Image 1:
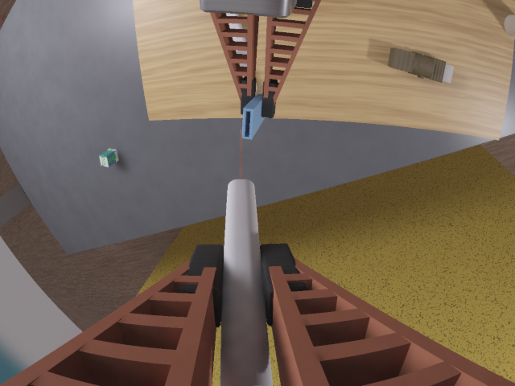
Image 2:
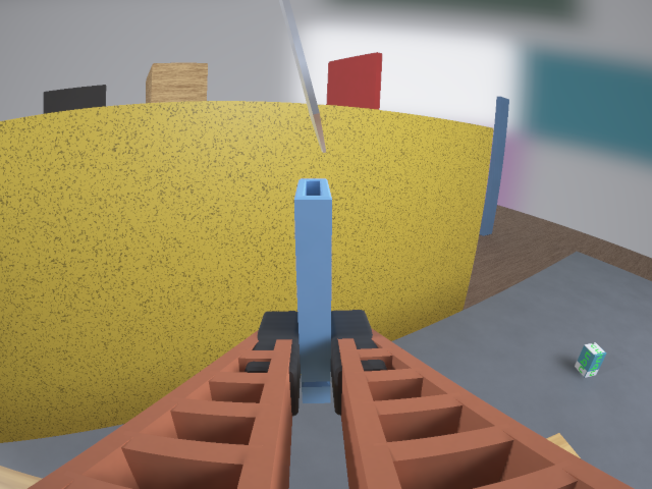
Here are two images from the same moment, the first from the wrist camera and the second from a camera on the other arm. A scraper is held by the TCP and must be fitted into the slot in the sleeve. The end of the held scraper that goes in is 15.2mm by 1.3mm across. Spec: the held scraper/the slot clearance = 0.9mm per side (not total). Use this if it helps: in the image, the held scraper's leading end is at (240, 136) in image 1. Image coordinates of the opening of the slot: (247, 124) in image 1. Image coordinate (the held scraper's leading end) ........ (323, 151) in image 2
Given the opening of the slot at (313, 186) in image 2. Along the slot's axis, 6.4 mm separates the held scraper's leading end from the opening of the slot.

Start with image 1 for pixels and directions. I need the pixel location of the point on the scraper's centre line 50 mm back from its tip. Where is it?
(241, 177)
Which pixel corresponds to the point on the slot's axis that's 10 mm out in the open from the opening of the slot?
(243, 129)
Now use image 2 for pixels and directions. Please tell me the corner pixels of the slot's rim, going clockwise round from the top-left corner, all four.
(306, 179), (319, 179), (321, 195), (304, 195)
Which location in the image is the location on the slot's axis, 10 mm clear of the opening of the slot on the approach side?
(312, 135)
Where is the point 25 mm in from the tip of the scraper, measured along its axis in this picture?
(294, 40)
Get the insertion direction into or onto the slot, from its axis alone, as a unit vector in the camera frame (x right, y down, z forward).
[0.00, 0.94, 0.33]
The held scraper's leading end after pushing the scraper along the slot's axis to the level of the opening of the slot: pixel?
(323, 181)
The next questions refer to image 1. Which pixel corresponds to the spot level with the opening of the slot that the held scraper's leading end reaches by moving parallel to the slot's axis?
(243, 133)
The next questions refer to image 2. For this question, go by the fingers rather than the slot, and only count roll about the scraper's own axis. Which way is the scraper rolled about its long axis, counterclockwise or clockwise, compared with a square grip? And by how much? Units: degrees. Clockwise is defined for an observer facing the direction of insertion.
clockwise, 0.4°
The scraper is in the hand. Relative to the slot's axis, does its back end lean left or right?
left
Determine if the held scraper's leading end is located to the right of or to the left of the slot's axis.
right
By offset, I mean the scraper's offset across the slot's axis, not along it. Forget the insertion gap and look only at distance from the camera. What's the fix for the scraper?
Move it toward the camera.
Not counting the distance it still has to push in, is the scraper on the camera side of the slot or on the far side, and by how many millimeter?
On the far side, 6 mm.
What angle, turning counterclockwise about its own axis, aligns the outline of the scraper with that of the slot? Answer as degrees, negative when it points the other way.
-2.4
